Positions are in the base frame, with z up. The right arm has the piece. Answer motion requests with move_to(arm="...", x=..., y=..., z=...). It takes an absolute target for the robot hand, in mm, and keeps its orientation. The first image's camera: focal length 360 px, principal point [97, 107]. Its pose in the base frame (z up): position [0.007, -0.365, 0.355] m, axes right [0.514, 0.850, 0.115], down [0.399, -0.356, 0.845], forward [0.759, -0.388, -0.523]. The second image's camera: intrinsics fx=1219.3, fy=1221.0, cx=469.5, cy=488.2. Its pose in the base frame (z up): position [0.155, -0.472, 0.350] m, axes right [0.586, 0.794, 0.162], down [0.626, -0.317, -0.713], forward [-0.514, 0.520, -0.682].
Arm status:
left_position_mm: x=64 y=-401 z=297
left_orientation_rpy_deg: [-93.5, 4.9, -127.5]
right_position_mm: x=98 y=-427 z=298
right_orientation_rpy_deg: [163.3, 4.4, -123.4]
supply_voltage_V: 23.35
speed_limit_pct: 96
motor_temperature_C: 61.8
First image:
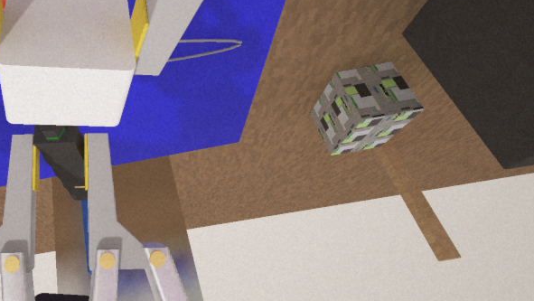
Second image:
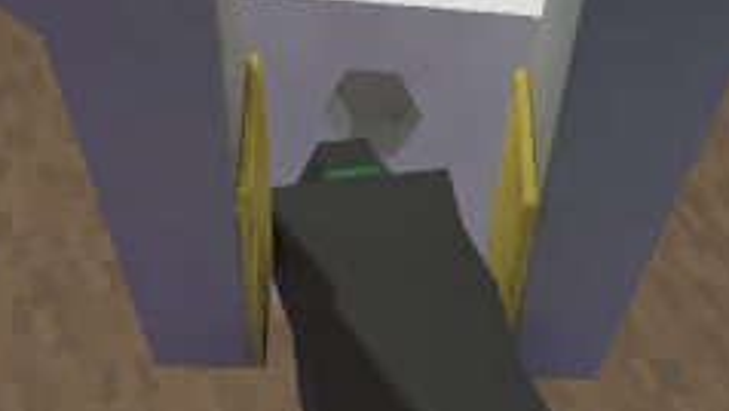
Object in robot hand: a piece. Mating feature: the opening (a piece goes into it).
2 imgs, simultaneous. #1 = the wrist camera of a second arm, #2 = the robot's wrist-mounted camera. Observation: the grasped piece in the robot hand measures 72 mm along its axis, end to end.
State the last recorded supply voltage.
23.35 V

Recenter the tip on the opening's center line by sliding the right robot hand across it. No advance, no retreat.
move_to(arm="right", x=99, y=-426, z=298)

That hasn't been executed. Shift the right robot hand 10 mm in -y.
move_to(arm="right", x=98, y=-437, z=298)
